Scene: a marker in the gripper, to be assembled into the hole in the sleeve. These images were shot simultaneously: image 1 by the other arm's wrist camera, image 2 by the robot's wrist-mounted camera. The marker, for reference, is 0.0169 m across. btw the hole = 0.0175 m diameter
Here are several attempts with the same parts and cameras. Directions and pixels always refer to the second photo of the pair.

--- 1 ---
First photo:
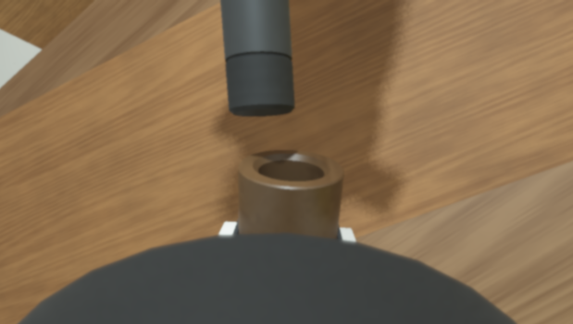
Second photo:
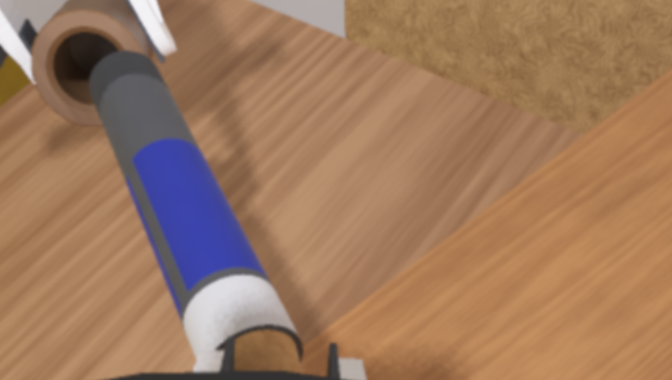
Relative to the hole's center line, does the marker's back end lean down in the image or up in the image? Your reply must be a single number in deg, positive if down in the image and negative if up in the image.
16

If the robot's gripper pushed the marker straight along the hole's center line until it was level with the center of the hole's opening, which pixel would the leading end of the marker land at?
[128, 72]

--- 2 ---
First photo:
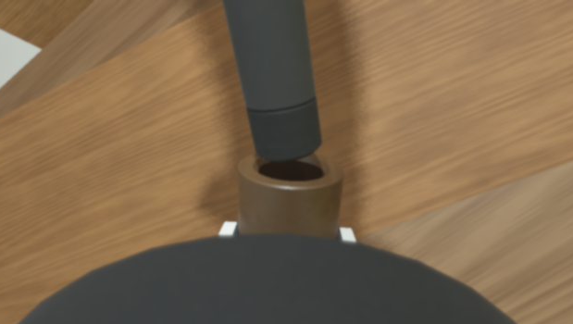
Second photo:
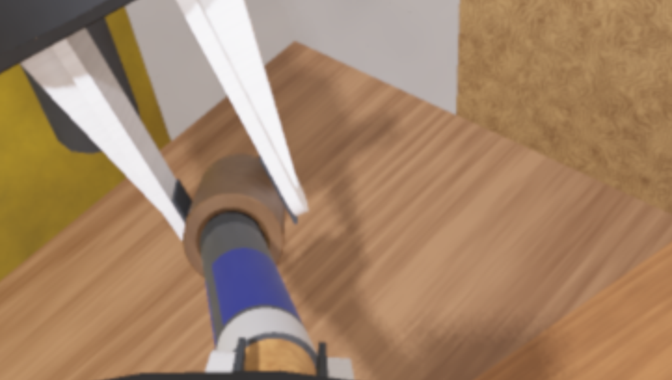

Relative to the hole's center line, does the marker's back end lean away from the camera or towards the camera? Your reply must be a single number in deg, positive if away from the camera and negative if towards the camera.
-11

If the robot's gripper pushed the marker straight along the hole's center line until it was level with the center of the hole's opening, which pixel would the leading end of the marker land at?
[232, 236]
